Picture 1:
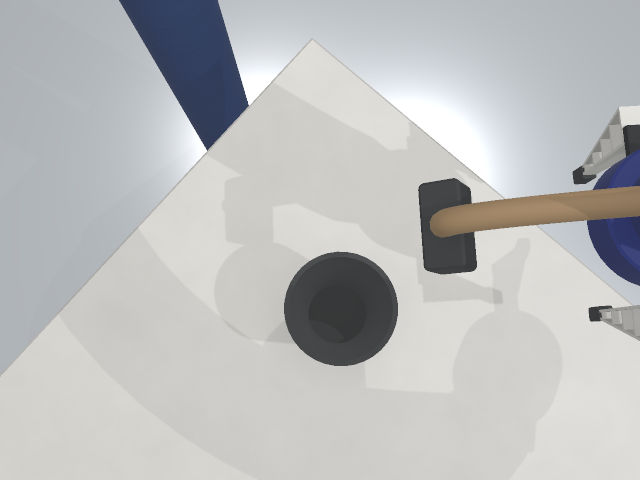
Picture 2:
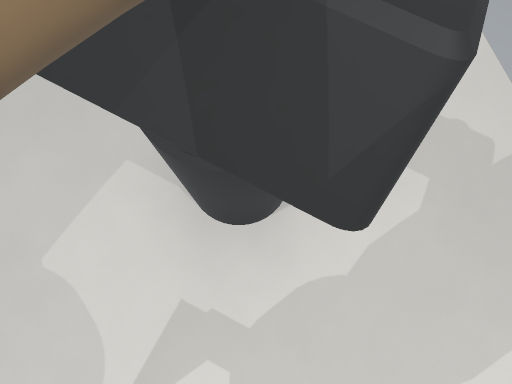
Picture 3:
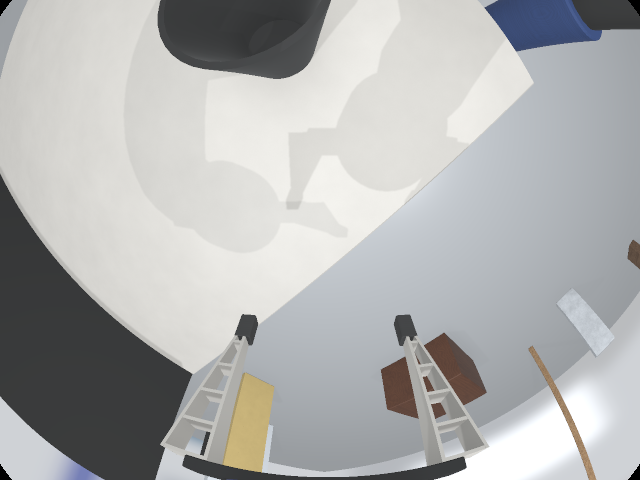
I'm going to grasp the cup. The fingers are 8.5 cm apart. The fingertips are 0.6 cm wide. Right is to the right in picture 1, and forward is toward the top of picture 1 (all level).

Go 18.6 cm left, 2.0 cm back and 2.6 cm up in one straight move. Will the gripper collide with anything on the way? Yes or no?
No
